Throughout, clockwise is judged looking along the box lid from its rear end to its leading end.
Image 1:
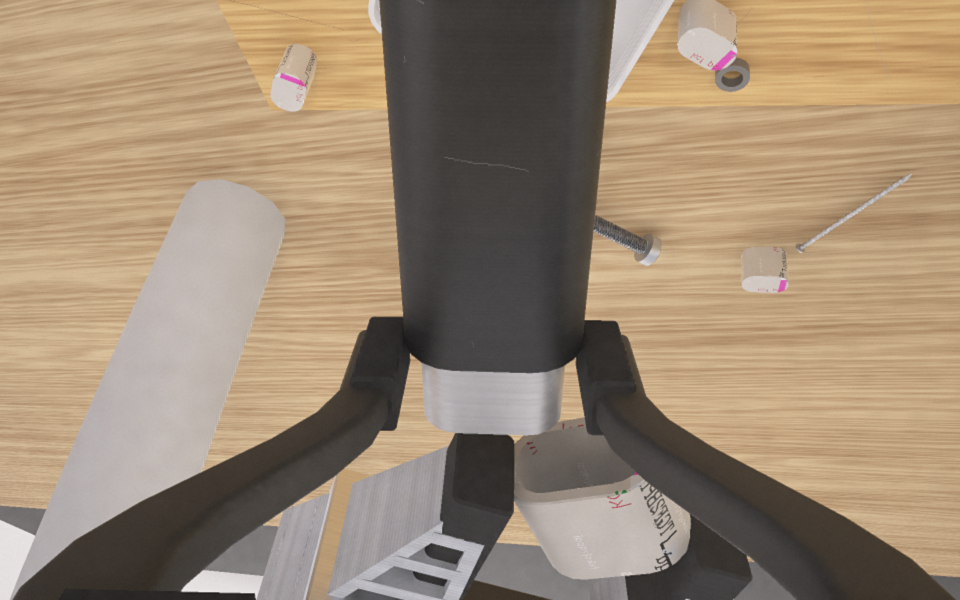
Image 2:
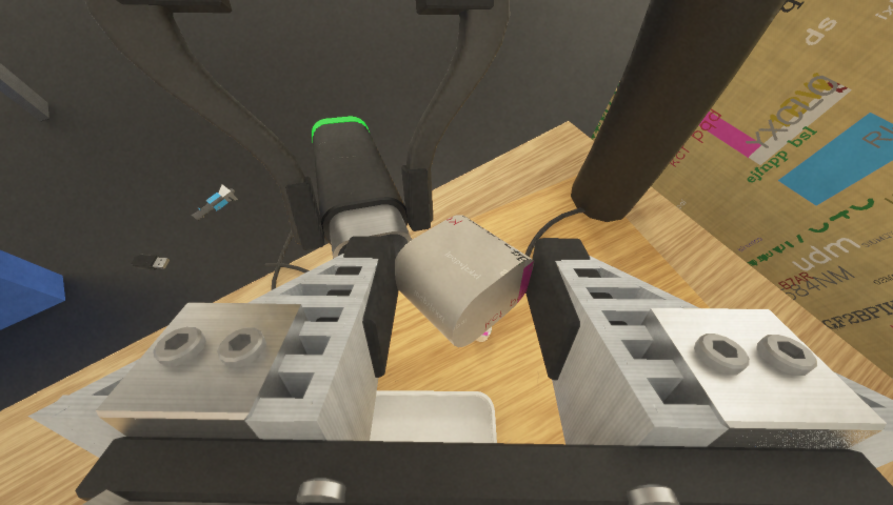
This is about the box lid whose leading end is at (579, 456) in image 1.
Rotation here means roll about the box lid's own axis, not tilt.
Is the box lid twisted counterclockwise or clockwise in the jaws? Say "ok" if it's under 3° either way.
Counterclockwise
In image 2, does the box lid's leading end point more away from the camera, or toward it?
Away
